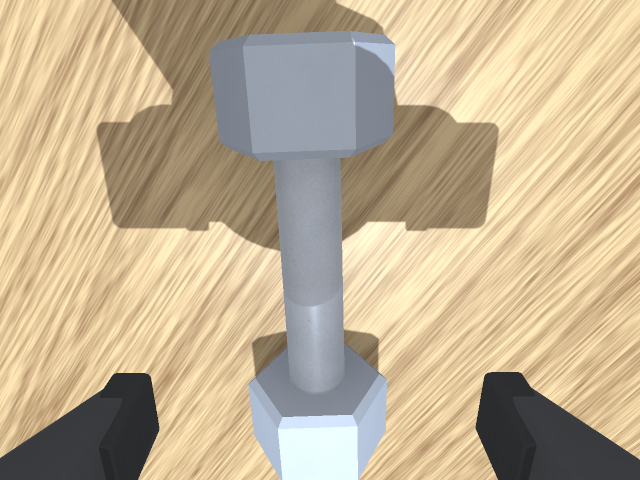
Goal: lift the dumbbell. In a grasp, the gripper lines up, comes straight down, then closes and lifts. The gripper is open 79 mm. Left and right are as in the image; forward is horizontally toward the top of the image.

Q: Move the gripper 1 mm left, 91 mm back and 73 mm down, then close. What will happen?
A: A finger catches its edge, and pushes it aside.
